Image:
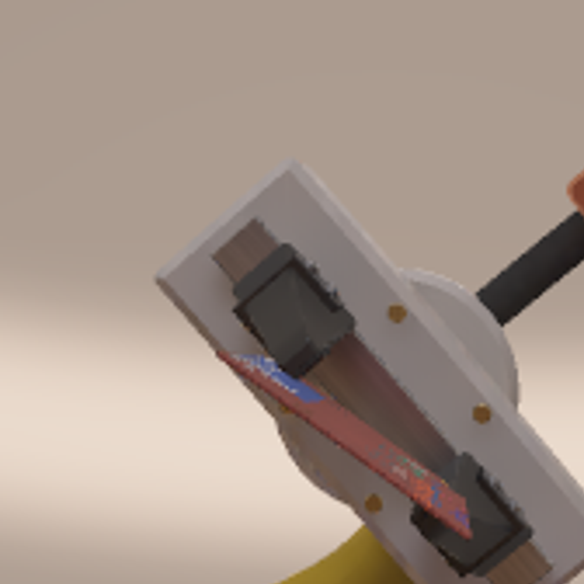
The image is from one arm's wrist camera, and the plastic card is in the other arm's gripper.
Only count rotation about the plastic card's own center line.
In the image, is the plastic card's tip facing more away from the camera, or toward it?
Toward

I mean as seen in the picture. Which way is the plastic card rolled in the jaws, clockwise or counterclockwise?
Counterclockwise

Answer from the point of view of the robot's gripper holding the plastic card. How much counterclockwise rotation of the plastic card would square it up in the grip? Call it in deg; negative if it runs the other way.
13

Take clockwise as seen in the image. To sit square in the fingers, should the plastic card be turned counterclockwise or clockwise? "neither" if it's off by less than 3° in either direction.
Clockwise
